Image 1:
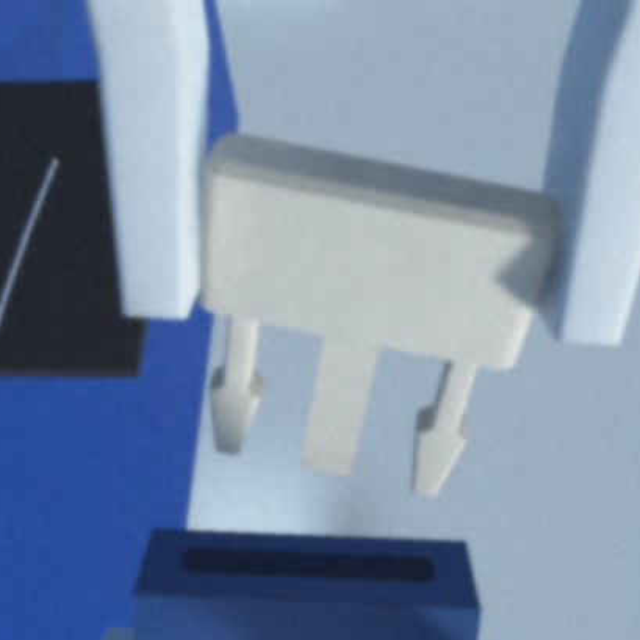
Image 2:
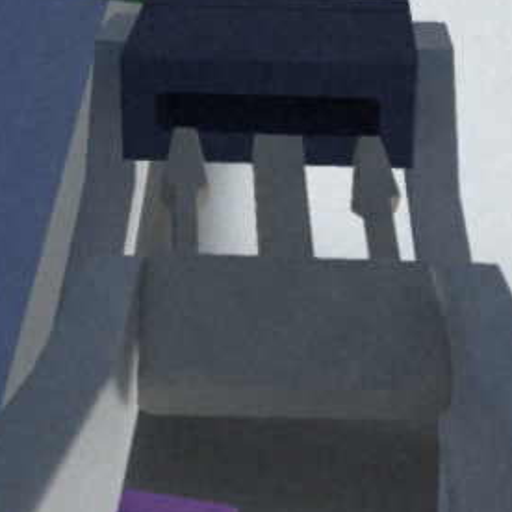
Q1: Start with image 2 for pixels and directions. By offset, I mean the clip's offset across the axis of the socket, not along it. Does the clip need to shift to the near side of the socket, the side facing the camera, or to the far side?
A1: far
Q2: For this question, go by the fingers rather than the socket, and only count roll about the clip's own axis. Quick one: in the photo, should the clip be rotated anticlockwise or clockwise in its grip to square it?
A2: It should be rotated anticlockwise in its grip.
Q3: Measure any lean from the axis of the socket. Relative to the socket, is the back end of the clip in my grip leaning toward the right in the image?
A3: Yes
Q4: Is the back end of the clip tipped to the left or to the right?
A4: right
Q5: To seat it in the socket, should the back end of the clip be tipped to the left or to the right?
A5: left
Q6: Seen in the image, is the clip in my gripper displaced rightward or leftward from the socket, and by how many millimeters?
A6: Rightward, 1.6 mm
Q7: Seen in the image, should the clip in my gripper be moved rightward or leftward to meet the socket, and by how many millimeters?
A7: Leftward, 1.6 mm
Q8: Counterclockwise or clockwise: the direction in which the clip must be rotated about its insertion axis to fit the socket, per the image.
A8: counterclockwise
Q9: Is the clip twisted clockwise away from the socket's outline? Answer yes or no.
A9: Yes
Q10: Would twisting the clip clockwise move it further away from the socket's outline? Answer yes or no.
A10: Yes
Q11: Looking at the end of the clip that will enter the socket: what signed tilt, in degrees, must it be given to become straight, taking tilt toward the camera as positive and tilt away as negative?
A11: -19°
